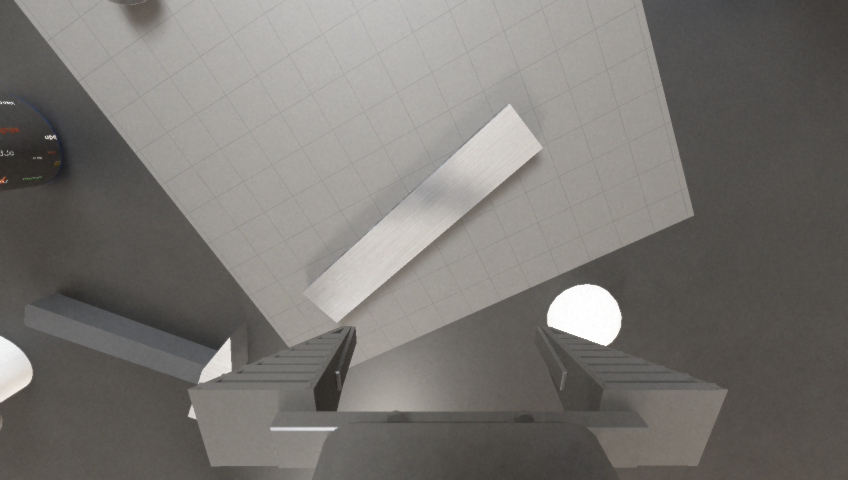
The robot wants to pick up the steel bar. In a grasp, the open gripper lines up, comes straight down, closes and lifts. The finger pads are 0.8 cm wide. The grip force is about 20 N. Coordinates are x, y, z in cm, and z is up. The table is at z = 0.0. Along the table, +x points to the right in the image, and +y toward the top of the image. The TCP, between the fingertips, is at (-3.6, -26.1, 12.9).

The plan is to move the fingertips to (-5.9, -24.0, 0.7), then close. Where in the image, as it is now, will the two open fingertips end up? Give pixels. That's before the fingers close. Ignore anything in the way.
(355, 214) and (455, 214)

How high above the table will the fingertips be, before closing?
0.7 cm

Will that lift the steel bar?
No

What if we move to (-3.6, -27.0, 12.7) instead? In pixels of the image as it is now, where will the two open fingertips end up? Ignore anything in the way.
(358, 347) and (531, 347)

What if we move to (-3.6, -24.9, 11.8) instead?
(359, 297) and (530, 297)

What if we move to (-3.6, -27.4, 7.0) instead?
(376, 294) and (501, 294)

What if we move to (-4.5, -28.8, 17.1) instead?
(309, 478) and (540, 478)
